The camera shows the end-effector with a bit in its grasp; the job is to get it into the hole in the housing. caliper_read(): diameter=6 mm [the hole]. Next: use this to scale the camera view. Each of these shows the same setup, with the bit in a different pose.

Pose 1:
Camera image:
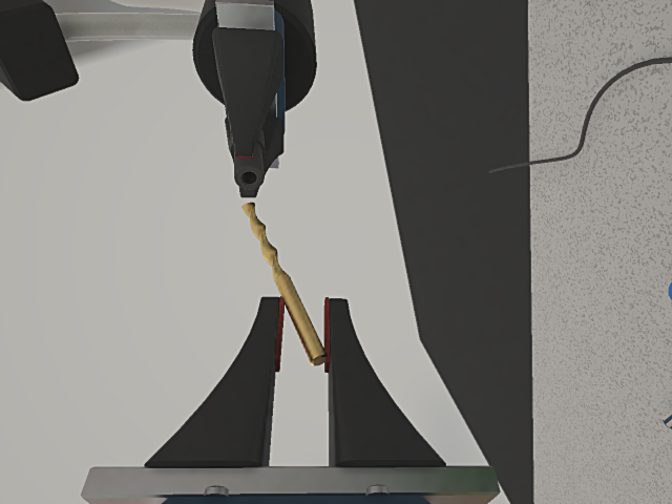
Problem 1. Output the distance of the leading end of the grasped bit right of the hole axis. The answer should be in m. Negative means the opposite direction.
-0.001

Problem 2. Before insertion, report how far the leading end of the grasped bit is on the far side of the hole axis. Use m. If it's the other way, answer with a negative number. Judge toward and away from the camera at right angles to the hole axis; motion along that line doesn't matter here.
0.006

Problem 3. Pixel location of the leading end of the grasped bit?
(248, 205)

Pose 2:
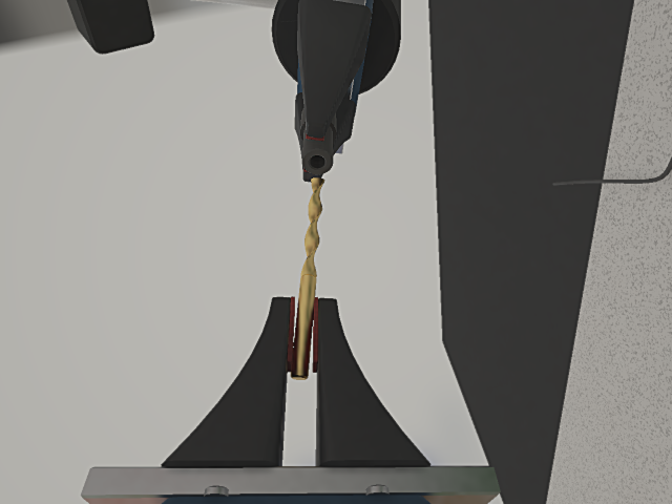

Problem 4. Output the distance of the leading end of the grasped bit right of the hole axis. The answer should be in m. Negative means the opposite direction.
0.000

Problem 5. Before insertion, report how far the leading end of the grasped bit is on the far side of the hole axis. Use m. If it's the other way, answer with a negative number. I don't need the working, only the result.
0.005

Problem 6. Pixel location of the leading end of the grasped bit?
(318, 179)

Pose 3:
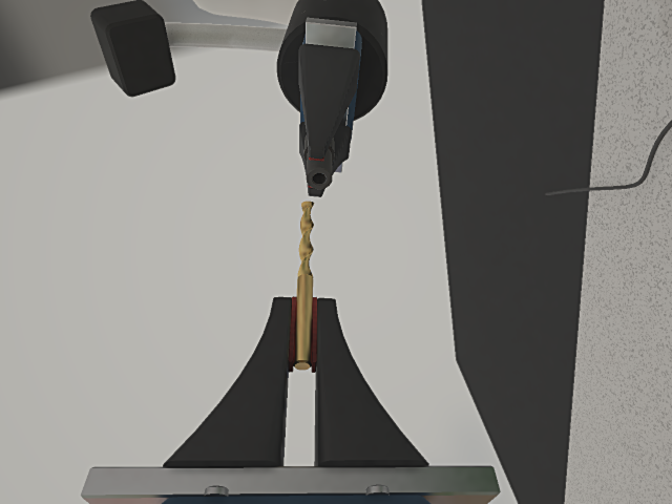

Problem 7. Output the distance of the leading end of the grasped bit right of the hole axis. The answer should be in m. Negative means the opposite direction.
-0.005

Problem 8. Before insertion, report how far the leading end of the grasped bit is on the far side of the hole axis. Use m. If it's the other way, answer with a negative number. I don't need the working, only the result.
-0.003

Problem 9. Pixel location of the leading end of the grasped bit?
(307, 203)
